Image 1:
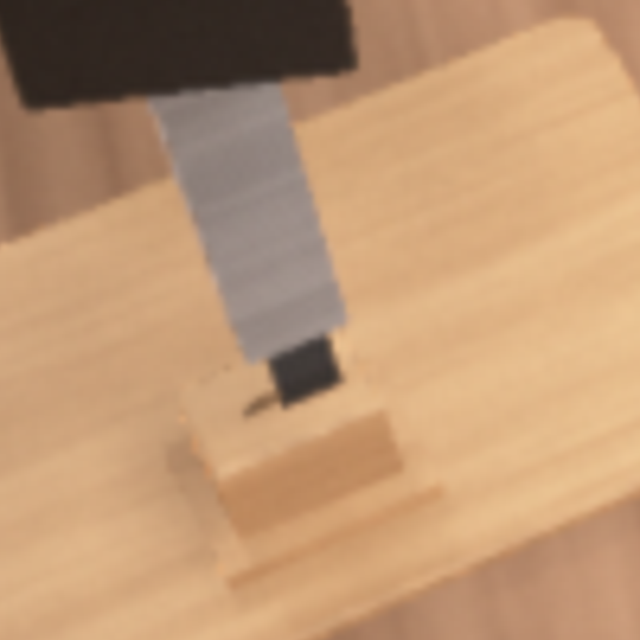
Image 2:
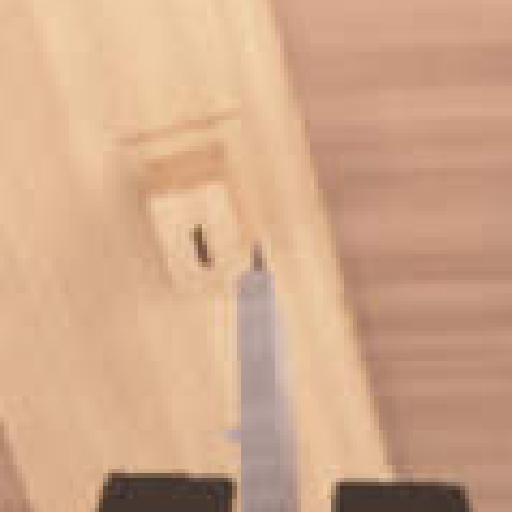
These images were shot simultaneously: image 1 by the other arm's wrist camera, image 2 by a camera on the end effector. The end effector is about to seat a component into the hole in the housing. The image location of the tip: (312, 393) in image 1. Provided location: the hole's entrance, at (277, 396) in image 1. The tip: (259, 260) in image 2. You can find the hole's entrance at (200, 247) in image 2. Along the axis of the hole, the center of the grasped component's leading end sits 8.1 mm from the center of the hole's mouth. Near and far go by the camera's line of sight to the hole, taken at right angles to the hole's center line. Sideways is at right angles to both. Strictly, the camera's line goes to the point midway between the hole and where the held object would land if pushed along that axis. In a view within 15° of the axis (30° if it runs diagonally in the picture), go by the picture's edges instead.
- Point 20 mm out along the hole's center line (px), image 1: (215, 227)
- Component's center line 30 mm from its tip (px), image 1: (219, 111)
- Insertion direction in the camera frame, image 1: [-0.01, 0.44, 0.90]
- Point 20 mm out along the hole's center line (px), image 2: (199, 357)
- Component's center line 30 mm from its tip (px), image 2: (268, 446)
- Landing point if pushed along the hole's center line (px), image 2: (258, 219)
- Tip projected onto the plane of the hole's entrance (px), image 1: (333, 456)

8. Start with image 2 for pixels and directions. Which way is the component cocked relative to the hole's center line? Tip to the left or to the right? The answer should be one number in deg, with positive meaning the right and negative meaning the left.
0

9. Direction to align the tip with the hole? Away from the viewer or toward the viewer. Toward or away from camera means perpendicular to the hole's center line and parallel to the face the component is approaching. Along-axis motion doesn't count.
Away

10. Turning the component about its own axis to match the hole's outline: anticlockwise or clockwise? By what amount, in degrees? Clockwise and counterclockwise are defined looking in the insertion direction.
0 degrees

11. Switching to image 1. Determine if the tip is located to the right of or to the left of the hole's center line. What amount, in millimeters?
Right, 2.2 mm

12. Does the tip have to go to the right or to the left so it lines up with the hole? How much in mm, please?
Left, 2.2 mm
